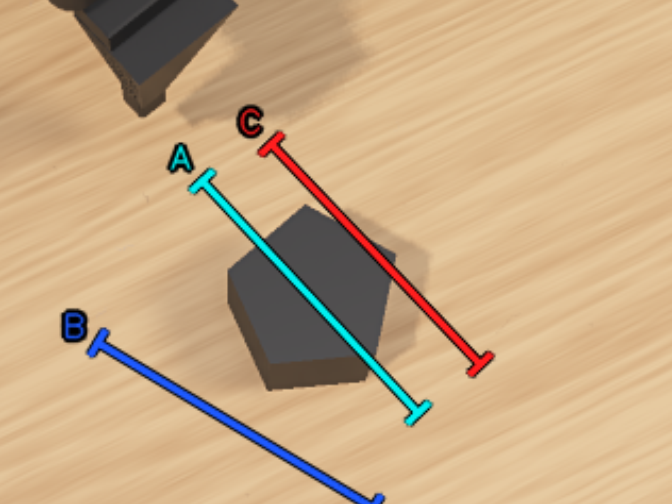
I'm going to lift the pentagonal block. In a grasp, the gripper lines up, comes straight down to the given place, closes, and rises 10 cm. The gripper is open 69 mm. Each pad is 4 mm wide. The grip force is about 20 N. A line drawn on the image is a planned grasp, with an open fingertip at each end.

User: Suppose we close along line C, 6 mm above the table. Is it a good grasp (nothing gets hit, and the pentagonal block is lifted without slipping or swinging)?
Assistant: No
